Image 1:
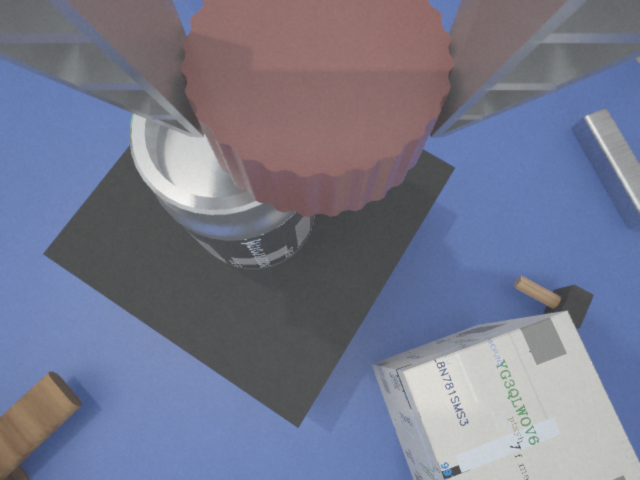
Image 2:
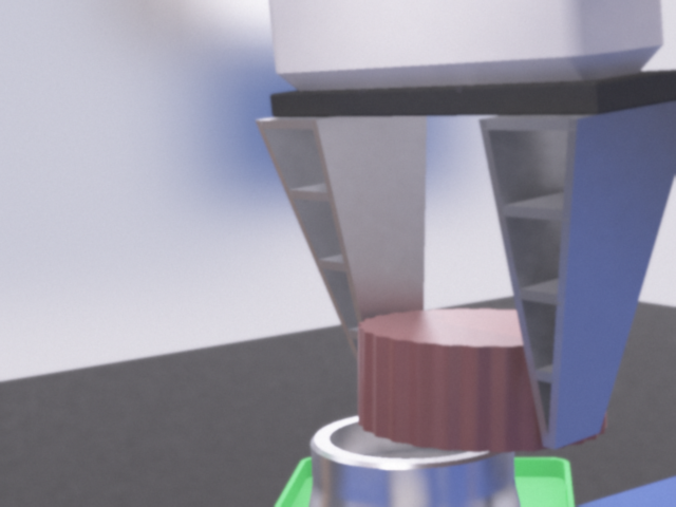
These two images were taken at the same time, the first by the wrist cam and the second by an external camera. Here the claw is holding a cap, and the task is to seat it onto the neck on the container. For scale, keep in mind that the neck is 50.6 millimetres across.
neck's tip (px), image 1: [219, 126]
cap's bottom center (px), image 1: [317, 113]
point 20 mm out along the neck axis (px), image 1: [201, 84]
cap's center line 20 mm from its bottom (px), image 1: [317, 60]
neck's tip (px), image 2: [411, 435]
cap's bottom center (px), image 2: [480, 422]
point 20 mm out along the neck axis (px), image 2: [409, 356]
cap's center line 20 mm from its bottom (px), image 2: [481, 337]
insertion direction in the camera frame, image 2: [0.04, 0.99, 0.13]
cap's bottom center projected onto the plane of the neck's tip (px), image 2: [481, 458]
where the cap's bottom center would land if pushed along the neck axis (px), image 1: [316, 129]
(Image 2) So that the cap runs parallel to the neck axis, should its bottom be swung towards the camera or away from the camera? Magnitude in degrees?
away, 2°
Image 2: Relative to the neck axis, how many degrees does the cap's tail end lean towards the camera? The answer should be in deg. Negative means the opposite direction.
-2
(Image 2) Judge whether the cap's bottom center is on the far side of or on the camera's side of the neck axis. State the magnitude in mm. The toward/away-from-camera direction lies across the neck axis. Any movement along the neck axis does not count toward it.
camera's side, 21.3 mm
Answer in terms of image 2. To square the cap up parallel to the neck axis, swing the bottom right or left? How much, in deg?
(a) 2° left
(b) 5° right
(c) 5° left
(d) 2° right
d
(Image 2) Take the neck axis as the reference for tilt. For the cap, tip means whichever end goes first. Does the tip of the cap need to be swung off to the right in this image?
Yes.
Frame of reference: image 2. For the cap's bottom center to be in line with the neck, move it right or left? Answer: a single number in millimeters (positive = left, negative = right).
16.6
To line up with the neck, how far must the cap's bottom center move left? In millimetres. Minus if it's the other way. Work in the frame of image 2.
16.6
